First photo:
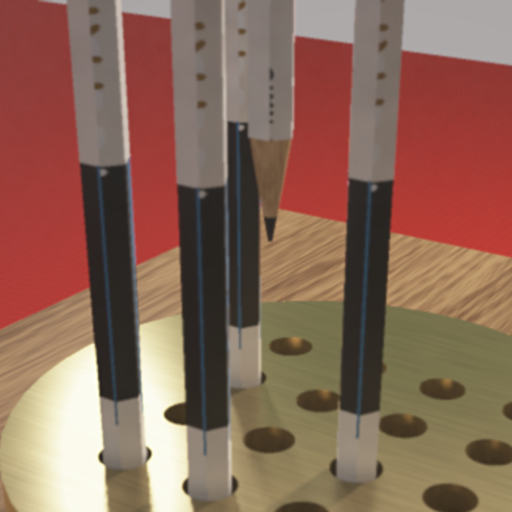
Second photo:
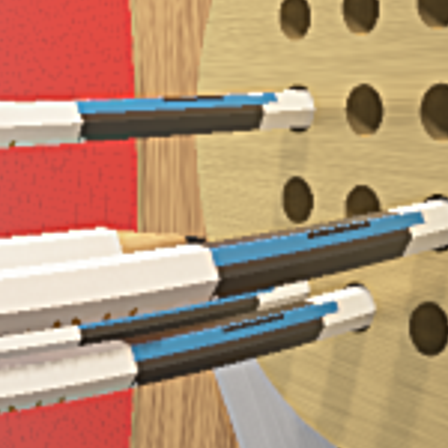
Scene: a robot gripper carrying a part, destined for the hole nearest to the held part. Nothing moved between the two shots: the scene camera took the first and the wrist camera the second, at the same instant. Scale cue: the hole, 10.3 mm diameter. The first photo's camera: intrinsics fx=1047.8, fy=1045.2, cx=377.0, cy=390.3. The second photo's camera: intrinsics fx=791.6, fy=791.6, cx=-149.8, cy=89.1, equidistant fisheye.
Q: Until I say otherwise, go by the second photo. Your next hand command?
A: It's lined up and straight, so slide it straight in.
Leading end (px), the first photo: (270, 241)
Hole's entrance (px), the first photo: (269, 439)
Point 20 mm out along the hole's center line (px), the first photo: (269, 347)
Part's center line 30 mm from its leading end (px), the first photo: (271, 67)
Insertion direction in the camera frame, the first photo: [-0.05, 0.89, 0.46]
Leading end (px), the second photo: (204, 239)
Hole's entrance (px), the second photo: (362, 210)
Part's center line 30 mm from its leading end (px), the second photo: (46, 261)
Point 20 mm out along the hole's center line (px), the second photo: (292, 223)
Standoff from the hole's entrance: 41 mm
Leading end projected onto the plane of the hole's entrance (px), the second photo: (363, 212)
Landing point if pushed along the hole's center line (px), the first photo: (269, 440)
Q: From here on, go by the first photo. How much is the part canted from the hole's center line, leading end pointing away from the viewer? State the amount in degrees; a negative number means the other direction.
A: 0
